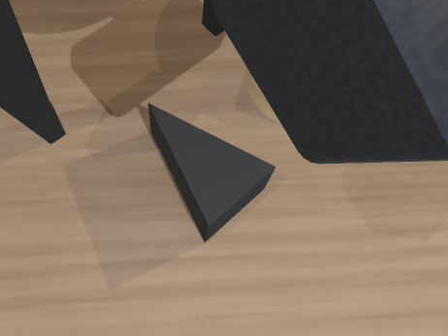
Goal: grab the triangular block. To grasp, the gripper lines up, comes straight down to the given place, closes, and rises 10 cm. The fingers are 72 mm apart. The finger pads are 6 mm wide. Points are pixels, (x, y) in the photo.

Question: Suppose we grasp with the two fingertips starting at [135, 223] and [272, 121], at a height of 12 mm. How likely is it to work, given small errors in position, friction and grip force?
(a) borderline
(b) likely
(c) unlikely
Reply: b
